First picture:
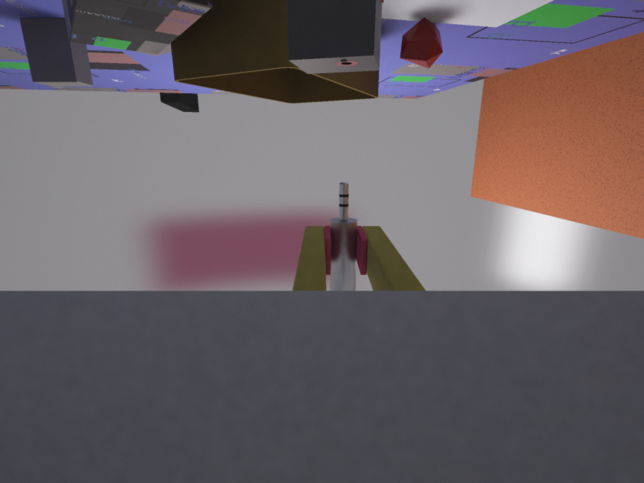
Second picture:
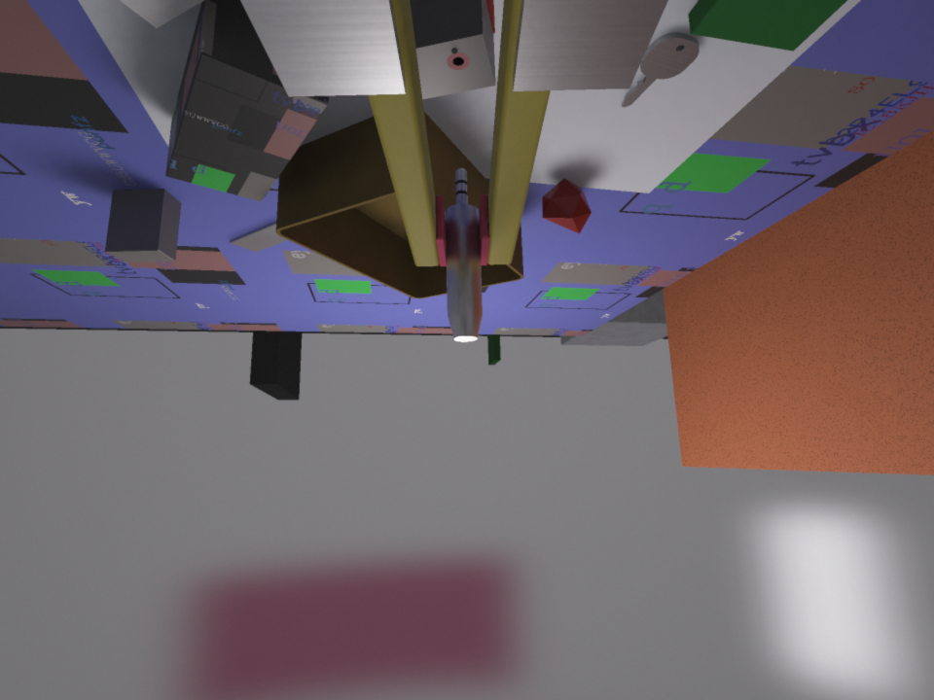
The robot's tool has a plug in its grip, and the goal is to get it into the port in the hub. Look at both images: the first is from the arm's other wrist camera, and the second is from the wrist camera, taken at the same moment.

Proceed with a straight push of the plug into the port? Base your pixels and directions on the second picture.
Yes. It's lined up and straight, so push it straight in.
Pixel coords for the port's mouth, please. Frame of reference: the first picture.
[346, 63]
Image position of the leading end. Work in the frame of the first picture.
[344, 182]
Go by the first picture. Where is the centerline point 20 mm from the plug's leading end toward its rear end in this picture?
[343, 235]
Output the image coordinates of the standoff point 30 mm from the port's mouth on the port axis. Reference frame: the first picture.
[344, 156]
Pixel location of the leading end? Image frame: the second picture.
[460, 170]
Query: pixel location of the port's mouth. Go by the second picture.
[458, 61]
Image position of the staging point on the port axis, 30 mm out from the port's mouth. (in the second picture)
[460, 144]
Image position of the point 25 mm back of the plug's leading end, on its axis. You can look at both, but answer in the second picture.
[463, 246]
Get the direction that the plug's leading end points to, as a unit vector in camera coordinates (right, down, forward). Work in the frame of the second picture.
[-0.03, -0.98, 0.21]
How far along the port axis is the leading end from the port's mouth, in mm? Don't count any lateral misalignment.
39 mm
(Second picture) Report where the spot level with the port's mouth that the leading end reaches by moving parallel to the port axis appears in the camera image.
[458, 61]
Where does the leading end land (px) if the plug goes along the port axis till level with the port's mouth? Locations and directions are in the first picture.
[346, 63]
